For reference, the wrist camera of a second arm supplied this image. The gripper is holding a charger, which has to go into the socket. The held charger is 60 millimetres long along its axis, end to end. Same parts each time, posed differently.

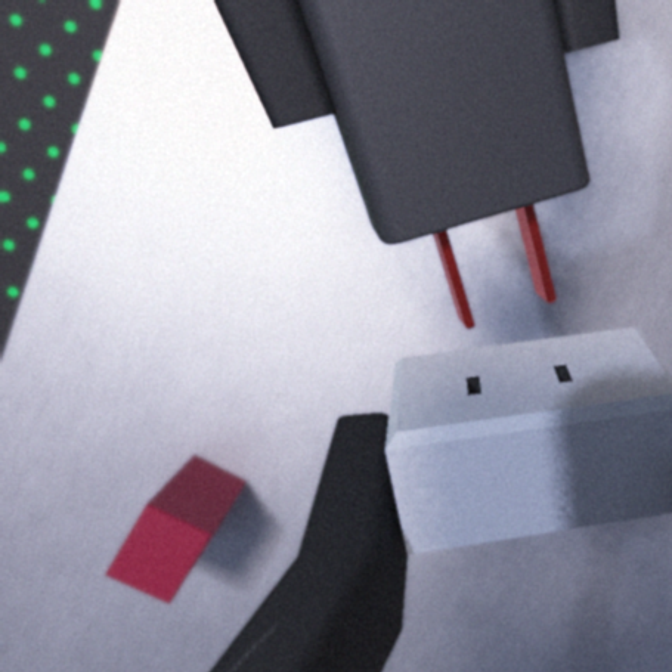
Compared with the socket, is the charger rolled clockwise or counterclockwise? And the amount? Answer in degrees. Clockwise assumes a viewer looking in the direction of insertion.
counterclockwise, 10 degrees

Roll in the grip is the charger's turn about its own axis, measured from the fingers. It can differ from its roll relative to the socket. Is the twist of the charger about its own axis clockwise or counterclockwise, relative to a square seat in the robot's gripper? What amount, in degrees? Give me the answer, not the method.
0 degrees

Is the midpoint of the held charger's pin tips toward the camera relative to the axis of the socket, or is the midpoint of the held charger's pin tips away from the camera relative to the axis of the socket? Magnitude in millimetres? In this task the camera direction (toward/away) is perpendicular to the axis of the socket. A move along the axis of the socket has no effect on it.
away, 11 mm

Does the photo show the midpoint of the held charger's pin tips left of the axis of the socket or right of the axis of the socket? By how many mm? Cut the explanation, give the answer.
0 mm

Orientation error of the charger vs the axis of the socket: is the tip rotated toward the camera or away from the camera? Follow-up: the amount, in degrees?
0 degrees
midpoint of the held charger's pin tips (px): [507, 310]
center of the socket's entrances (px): [518, 379]

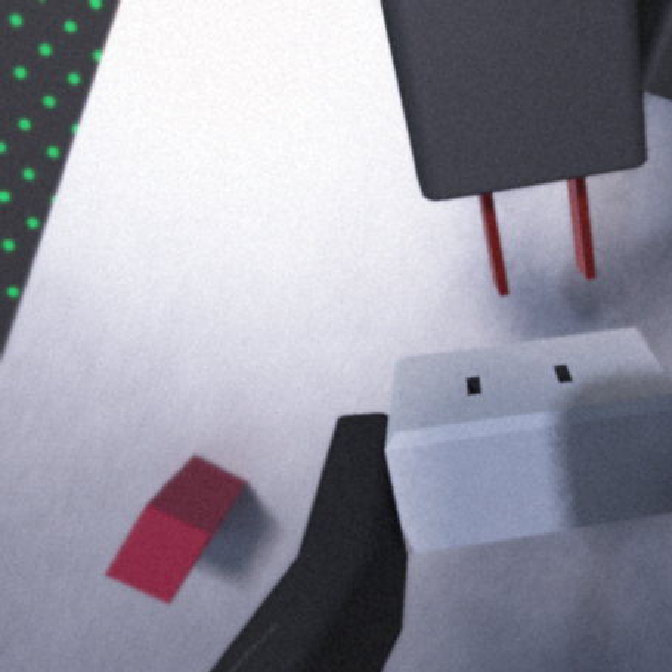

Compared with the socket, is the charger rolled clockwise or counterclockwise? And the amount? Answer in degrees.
counterclockwise, 4 degrees

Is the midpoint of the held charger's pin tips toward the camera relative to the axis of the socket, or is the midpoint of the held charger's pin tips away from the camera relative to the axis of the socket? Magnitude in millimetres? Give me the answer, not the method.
away, 9 mm

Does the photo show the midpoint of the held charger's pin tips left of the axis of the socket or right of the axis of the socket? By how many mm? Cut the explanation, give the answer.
right, 5 mm

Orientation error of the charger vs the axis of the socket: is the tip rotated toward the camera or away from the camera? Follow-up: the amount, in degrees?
away, 3 degrees
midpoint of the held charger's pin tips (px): [544, 281]
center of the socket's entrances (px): [518, 379]

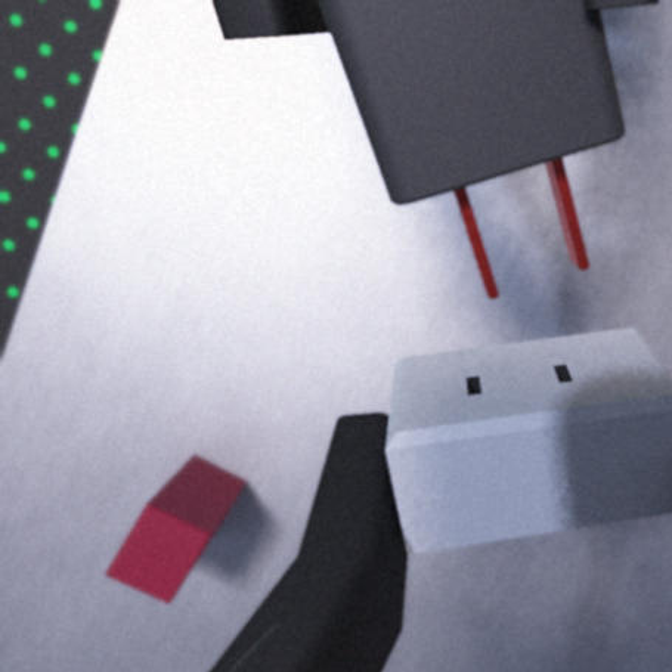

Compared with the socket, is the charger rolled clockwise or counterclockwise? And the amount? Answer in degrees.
counterclockwise, 3 degrees

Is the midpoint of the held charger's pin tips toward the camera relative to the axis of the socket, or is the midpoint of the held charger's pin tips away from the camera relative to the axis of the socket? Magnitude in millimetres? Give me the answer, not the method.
away, 2 mm

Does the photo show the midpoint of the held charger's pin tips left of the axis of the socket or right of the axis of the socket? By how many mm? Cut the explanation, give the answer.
right, 4 mm

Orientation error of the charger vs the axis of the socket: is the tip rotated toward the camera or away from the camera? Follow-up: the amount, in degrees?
away, 1 degree
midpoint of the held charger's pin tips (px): [536, 279]
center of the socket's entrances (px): [518, 379]

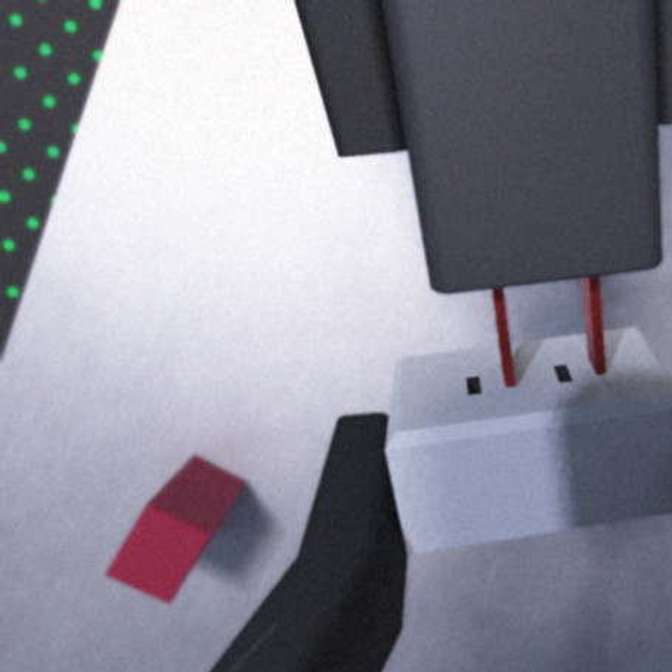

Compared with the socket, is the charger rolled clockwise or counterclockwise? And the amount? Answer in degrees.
0 degrees

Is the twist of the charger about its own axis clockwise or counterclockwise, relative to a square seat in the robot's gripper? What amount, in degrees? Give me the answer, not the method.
0 degrees

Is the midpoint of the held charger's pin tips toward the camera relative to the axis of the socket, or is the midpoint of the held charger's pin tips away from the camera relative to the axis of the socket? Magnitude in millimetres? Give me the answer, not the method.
0 mm

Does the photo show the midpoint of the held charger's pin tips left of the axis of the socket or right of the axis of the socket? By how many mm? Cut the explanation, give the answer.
right, 5 mm

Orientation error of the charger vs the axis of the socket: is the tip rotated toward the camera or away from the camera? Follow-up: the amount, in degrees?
0 degrees
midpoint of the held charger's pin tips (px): [553, 373]
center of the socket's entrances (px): [518, 379]

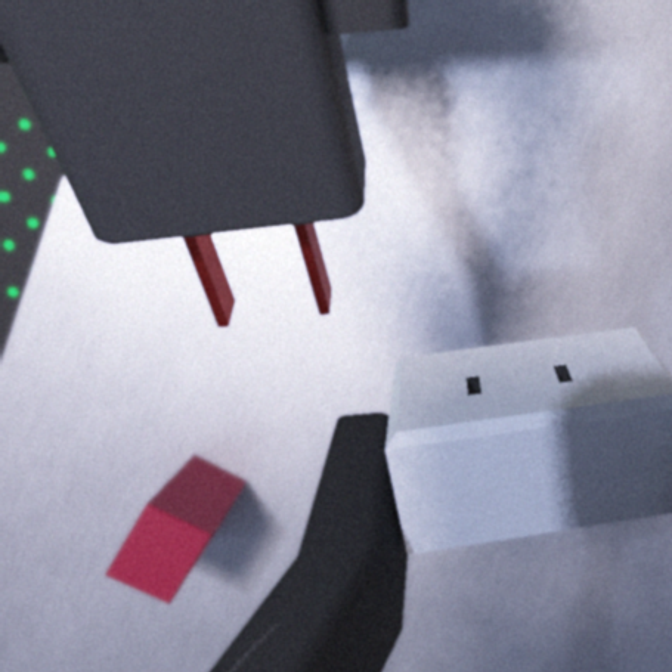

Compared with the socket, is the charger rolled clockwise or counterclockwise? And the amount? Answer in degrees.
0 degrees

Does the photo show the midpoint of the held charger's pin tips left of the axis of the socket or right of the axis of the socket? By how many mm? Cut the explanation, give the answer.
left, 30 mm

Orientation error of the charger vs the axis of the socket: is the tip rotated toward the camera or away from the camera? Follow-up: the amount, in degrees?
away, 15 degrees
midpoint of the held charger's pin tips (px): [277, 310]
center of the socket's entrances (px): [518, 379]
